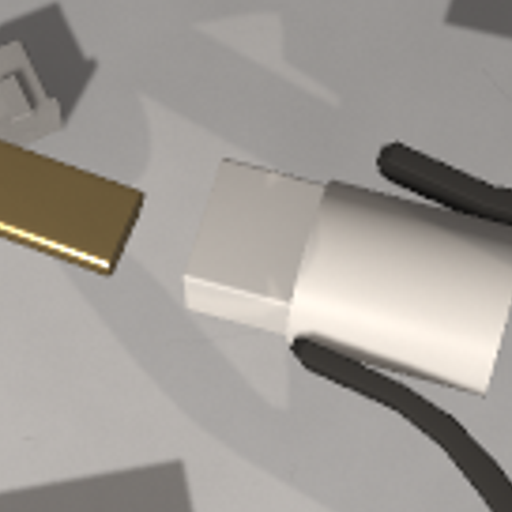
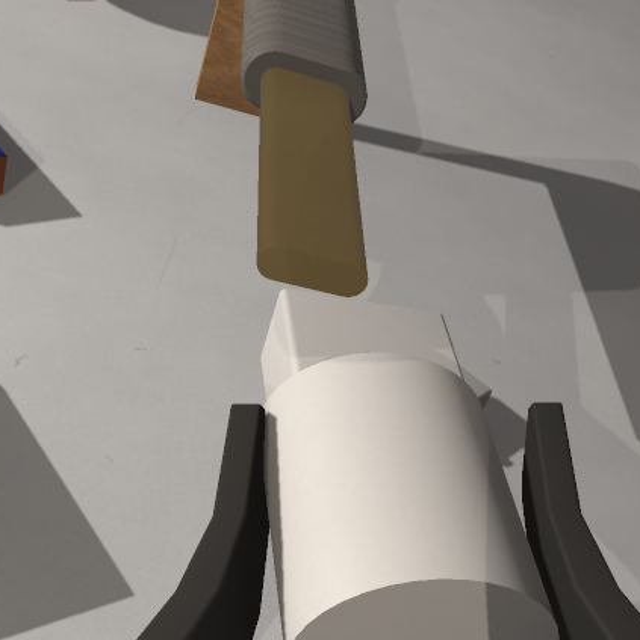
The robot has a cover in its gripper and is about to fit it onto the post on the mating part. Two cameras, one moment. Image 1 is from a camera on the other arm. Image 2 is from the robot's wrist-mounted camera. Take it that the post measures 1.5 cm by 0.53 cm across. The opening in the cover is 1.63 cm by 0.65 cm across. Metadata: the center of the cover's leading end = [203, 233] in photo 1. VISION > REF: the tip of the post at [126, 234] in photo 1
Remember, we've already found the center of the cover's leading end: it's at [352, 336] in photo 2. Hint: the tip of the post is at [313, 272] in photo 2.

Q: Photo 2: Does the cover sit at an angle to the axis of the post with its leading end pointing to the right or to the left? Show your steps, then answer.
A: Leading end at [352, 336]
30 mm back along its center line: [391, 506]
If it were straight, that would be at [366, 507]
The difference has a component of 24.8 px to the right
At about 9.4 px/mm, that's 24.8 / 9.4 = 2.6 mm
Its back end leans asin(2.6 / 30) = 5° that way, so its leading end points to the left
Final answer: Left
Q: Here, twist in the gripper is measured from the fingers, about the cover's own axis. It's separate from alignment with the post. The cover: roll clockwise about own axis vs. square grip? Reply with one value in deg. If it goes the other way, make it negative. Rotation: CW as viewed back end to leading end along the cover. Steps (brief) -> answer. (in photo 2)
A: Across its leading end, its midline runs from [269, 324] to [430, 347]
Square in the fingers, that would run from [267, 345] to [434, 327]
So it's rolled about 18° clockwise
Final answer: 18
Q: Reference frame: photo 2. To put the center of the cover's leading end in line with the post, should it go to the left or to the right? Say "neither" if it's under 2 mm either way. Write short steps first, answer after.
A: Leading end at [352, 336], post at [313, 272]
Gap along the axis ≈ 11.1 mm
Pushed straight on, it lands at [347, 285]
Its miss has a component of 33.8 px to the right
Scale that way ≈ 7.55 px/mm
Offset = 33.8 / 7.55 = 4.5 mm
Final answer: Left
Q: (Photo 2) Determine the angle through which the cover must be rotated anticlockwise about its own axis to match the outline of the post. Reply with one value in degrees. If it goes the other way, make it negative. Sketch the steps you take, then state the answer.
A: Across its leading end, its midline runs from [269, 324] to [430, 347]
Matched to the post, that would run from [270, 322] to [429, 349]
So it's rolled about 2° anticlockwise
Final answer: -2
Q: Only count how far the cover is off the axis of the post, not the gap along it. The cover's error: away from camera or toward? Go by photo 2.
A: Away from the camera.
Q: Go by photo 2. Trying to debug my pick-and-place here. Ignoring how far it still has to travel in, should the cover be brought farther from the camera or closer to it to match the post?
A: Closer
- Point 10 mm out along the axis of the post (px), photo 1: [185, 256]
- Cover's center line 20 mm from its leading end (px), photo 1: [325, 266]
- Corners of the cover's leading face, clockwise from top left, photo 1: [221, 155], [224, 191], [186, 310], [182, 277]
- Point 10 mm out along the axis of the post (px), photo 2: [315, 317]
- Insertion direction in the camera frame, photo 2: [-0.10, -0.66, 0.75]
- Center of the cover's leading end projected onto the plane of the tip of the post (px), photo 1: [138, 209]
